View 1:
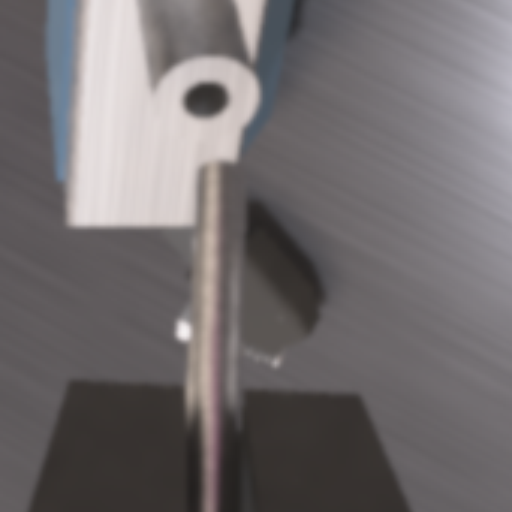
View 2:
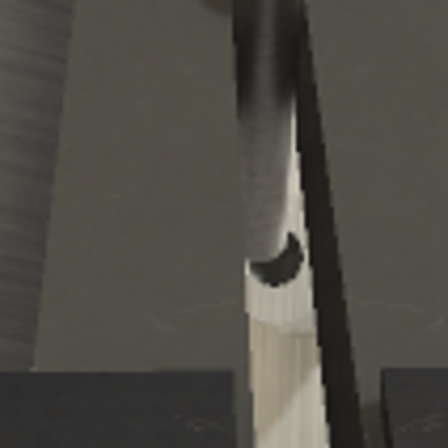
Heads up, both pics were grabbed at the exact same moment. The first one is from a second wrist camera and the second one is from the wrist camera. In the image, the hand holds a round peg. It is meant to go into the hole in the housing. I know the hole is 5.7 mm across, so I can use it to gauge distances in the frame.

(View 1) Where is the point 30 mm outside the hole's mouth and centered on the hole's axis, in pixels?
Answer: (246, 287)

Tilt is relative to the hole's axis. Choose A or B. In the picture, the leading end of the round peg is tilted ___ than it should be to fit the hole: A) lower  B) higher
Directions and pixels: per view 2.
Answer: A

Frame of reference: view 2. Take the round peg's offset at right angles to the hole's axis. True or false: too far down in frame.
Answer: False

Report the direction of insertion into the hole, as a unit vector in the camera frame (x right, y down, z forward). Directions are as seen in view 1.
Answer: [-0.14, -0.70, 0.70]

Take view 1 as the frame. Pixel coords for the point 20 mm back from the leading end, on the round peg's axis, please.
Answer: (215, 332)

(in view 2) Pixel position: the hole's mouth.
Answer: (274, 256)

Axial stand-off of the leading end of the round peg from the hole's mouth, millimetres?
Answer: 11.0 mm

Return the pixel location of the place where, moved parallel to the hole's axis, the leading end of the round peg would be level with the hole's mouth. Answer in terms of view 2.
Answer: (271, 247)

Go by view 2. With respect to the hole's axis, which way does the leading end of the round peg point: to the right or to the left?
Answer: Left

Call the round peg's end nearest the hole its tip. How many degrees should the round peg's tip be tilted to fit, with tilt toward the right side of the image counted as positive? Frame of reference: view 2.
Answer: 8.3°

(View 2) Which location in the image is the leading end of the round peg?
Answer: (256, 237)

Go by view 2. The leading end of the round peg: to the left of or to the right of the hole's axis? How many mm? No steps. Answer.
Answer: 0.3 mm left

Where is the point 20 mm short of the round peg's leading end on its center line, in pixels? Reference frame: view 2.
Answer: (260, 148)

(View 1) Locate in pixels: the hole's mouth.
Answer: (206, 100)

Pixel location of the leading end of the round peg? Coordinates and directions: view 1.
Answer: (221, 168)

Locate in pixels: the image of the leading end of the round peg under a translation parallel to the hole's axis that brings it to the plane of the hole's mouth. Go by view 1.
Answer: (208, 105)

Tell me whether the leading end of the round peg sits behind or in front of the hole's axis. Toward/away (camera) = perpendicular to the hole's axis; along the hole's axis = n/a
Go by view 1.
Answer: Behind
